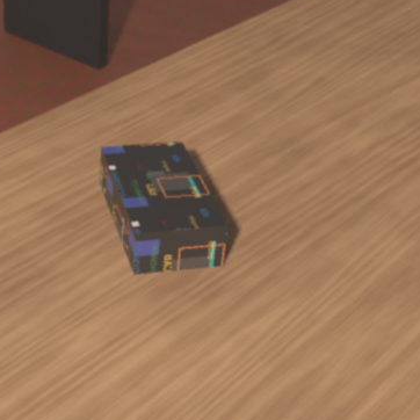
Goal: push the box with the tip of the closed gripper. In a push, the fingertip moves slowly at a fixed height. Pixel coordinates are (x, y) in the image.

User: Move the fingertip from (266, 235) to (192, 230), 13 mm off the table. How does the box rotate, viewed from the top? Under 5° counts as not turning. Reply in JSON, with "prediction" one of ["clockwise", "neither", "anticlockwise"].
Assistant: {"prediction": "clockwise"}
